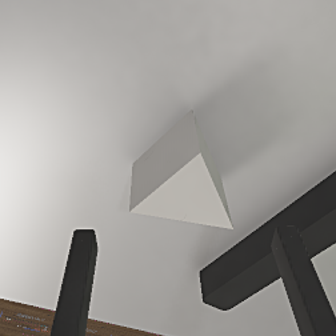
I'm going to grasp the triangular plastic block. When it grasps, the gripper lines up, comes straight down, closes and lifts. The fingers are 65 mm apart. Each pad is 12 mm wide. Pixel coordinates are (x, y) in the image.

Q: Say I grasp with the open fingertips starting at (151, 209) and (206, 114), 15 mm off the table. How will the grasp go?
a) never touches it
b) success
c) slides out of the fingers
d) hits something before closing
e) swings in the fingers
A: b
